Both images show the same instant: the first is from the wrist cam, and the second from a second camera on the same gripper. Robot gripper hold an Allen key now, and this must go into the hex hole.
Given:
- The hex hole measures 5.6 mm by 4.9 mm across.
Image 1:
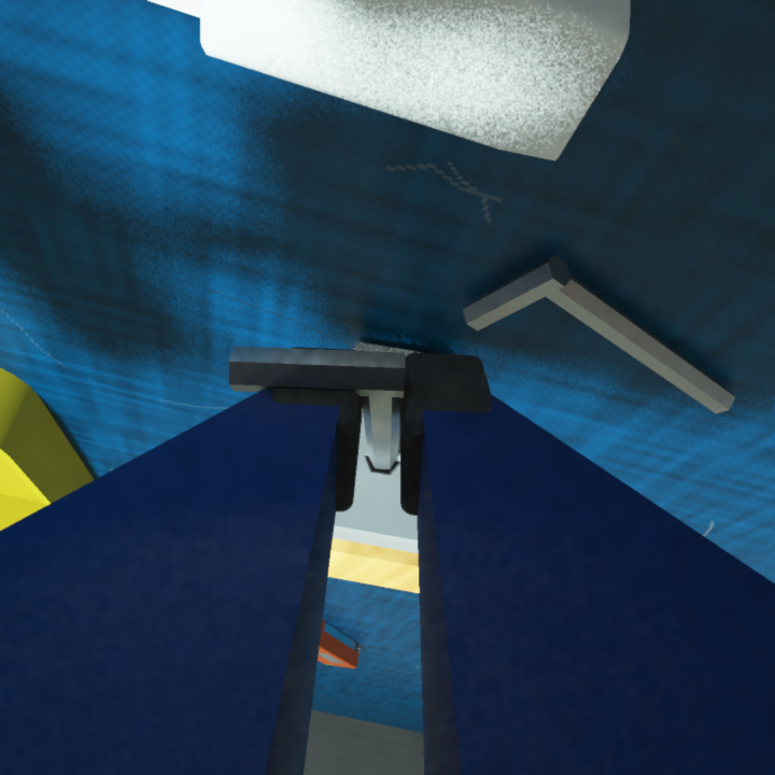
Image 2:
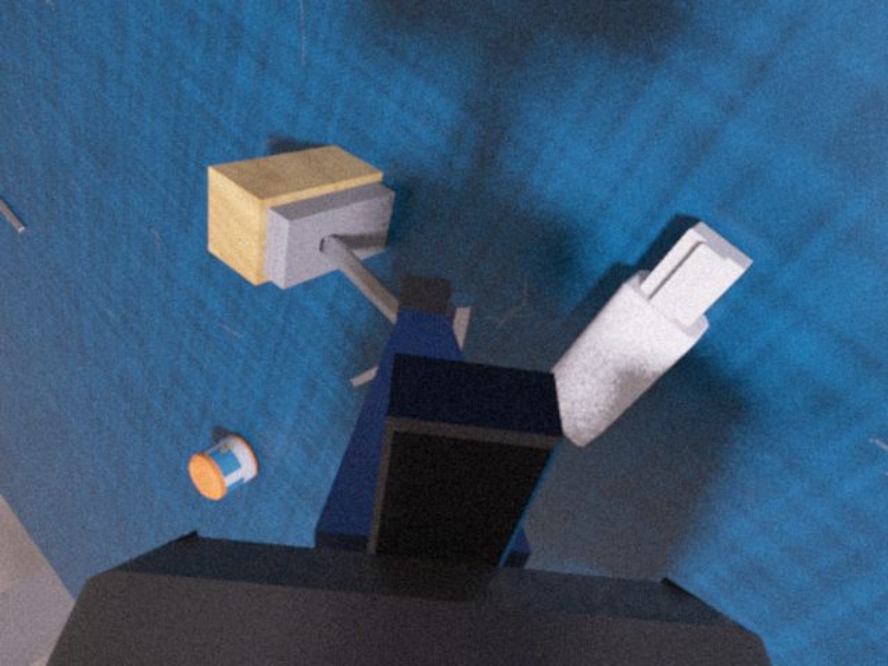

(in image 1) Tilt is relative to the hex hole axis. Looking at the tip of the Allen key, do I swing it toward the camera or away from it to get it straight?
Toward
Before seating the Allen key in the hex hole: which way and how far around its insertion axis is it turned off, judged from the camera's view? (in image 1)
counterclockwise 8°
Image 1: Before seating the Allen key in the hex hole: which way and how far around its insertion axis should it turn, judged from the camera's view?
clockwise 8°
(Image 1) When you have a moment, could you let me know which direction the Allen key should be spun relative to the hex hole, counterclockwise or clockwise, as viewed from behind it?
Clockwise
